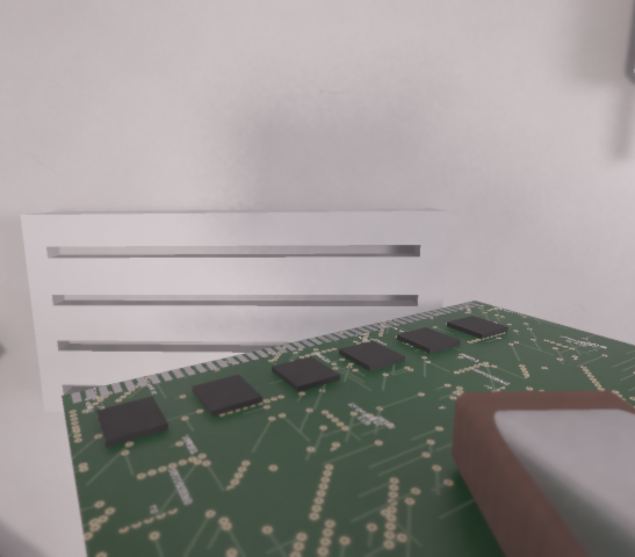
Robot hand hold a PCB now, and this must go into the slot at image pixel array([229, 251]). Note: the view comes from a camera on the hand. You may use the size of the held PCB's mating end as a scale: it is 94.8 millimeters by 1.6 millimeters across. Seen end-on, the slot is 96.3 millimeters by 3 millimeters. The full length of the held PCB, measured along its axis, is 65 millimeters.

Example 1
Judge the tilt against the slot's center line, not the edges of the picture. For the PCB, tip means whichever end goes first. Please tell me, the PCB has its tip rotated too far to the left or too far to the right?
Too far to the left.

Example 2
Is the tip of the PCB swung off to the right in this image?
No.

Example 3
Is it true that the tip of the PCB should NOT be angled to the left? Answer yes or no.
yes

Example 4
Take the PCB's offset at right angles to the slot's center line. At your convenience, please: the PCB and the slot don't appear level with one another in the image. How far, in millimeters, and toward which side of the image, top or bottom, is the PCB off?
Toward the bottom, 14.7 mm

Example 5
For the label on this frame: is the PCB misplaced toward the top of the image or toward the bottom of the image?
Bottom

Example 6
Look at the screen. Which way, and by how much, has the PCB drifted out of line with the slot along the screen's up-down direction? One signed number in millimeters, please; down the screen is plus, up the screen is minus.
+14.7 mm

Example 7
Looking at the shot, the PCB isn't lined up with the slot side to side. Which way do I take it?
Left

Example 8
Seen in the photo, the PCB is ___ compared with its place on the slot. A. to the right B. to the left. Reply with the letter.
A
